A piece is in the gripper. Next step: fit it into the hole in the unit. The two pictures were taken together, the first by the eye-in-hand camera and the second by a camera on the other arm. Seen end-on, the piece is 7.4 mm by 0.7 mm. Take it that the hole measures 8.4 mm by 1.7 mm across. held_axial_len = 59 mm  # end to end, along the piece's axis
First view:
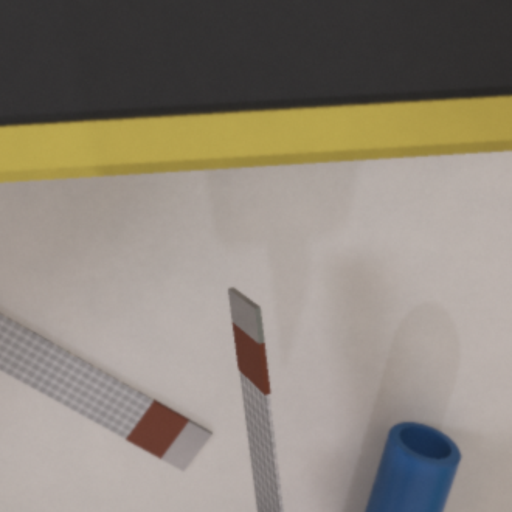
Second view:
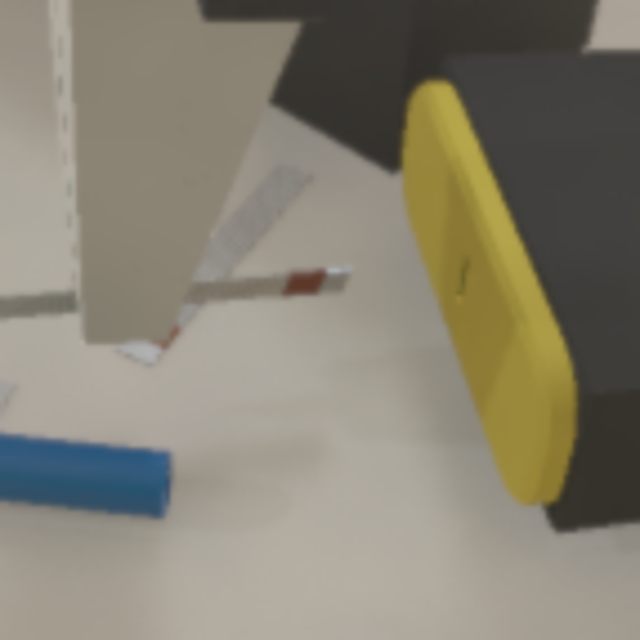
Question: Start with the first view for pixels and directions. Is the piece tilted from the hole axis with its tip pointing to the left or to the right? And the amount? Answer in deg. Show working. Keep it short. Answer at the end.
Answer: Tip at [243, 297]
20 mm back along its center line: [263, 460]
If it were straight, that would be at [252, 455]
The difference has a component of 10.7 px to the right
At about 8.68 px/mm, that's 10.7 / 8.68 = 1.2 mm
Its tail end leans asin(1.2 / 20) = 3° that way, so its tip points to the left
Answer: left, 3°

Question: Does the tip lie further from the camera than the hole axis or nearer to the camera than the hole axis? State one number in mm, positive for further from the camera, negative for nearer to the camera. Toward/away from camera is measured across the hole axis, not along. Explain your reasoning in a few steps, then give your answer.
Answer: The first view: tip at [243, 297], hole at [258, 134]
The second view: tip at [346, 279], hole at [462, 278]
Let g be the gap along the axis, d the offset away from the first view's camera, and s the offset to the right in the first view
s ≈ -2.5 mm
In the first view it looks 17.6 mm out along the axis: 0.97 g - 0.22 d = 17.6
In the second view it looks -1.3 mm across the axis (down is positive): 0.75 d + 0.66 s = -1.3
Solving: g = 18.3 mm, d = 0.5 mm
Answer: 0.5

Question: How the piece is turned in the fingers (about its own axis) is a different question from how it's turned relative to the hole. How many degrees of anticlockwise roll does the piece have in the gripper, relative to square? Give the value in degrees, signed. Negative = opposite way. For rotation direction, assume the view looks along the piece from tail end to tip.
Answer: -21

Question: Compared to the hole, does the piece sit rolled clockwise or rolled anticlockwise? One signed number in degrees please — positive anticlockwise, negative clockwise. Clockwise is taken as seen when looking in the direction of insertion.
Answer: -21

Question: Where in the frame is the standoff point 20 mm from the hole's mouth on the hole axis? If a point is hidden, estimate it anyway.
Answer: [267, 313]

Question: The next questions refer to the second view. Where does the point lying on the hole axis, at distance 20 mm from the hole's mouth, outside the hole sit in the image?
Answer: [338, 289]

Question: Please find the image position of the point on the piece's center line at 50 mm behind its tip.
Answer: [25, 305]

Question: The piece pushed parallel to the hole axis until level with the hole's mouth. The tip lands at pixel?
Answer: [458, 270]

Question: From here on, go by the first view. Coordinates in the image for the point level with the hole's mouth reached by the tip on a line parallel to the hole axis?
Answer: [234, 134]
